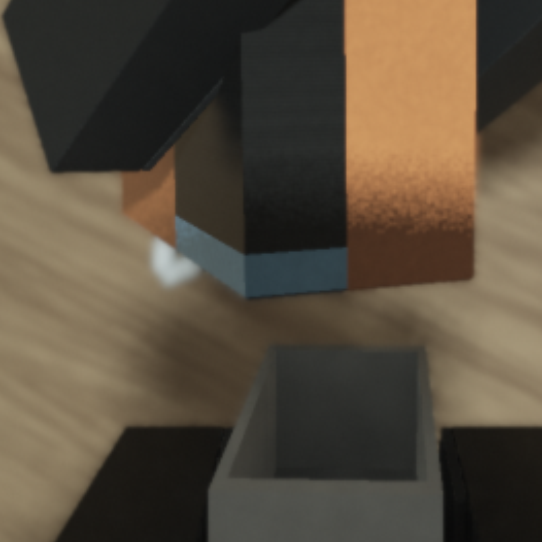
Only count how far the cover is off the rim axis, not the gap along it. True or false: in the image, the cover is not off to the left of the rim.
False
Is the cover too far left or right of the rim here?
left
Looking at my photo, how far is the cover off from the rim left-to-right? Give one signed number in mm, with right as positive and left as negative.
-5.4 mm
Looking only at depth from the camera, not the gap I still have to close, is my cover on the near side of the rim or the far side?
It's on the far side.
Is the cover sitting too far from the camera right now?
Yes
